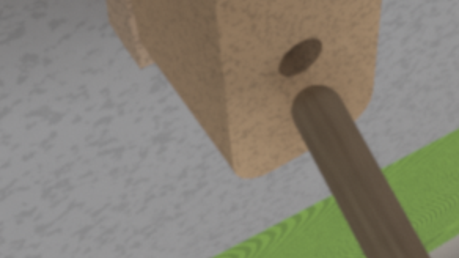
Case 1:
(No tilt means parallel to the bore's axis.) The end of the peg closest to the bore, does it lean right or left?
It leans right.
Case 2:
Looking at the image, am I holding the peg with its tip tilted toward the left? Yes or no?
No
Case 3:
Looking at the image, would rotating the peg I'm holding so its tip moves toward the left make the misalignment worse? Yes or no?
No
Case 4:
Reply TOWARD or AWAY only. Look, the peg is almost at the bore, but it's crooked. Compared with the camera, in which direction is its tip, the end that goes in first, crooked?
TOWARD
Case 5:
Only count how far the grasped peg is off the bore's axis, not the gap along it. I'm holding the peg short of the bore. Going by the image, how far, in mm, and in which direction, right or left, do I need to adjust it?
2.5 mm, right
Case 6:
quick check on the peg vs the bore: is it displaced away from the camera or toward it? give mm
toward the camera, 3.4 mm
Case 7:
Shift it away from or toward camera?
Away
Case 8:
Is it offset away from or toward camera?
Toward
